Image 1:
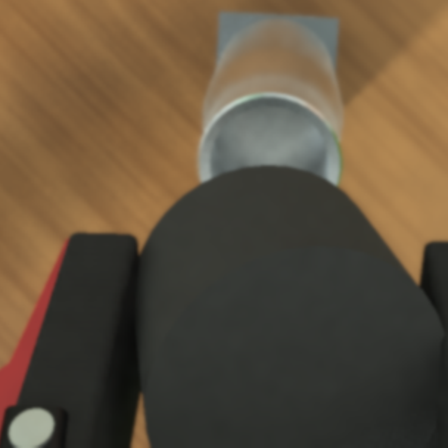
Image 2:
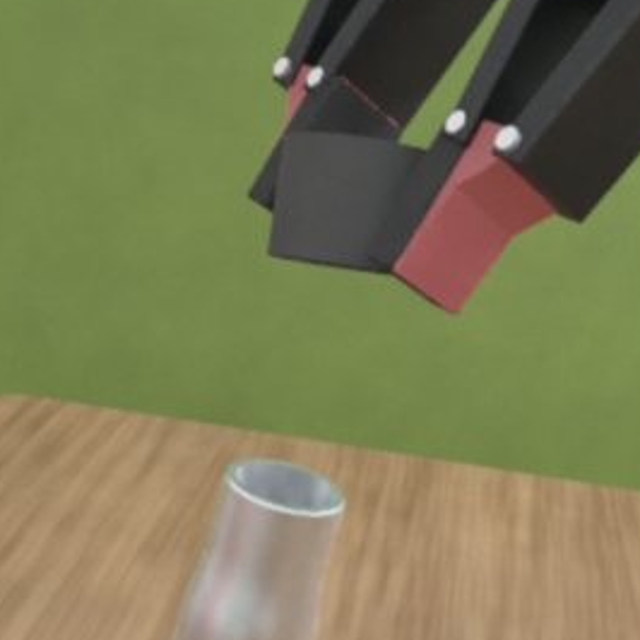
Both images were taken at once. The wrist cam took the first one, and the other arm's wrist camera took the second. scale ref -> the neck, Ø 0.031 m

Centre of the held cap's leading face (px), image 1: x=259, y=283
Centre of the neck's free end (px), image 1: x=269, y=165
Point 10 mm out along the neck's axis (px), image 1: x=268, y=180
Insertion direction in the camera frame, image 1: [0.01, -0.13, 0.99]
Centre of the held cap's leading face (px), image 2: x=346, y=267
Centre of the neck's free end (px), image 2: x=286, y=484
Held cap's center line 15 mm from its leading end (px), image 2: x=357, y=200
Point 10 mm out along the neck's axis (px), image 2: x=295, y=448
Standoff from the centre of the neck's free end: 55.8 mm
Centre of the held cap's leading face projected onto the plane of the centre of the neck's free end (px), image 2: x=286, y=484
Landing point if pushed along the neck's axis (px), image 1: x=267, y=165
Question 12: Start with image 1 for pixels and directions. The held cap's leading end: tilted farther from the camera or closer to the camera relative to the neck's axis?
Closer
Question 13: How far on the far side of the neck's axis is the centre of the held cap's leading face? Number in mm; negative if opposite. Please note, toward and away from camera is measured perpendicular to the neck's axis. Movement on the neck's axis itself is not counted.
0.0
